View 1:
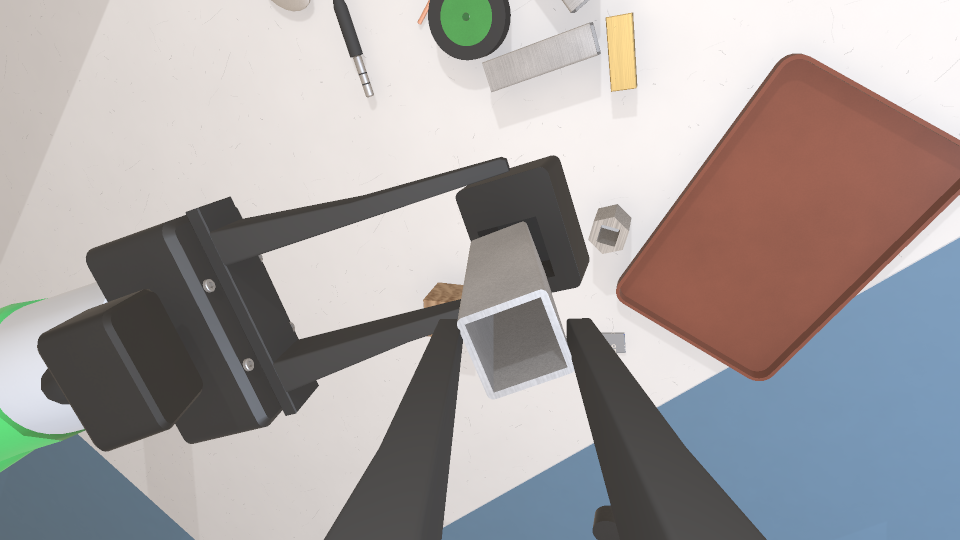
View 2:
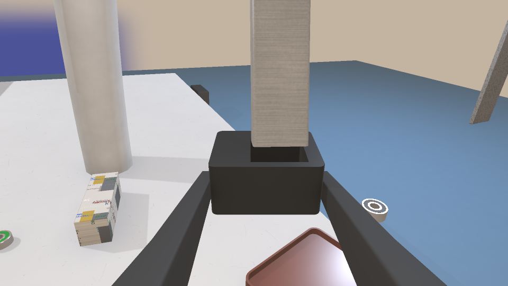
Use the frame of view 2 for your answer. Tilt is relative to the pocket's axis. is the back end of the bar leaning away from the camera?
yes
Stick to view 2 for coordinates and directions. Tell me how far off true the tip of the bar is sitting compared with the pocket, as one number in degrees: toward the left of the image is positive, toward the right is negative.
-2°
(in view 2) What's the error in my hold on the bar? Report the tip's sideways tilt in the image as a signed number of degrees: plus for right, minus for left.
2°
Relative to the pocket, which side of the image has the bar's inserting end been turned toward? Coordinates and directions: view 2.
Right
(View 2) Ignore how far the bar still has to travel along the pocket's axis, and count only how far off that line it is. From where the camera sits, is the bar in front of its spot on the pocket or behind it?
in front
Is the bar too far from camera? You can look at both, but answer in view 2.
No
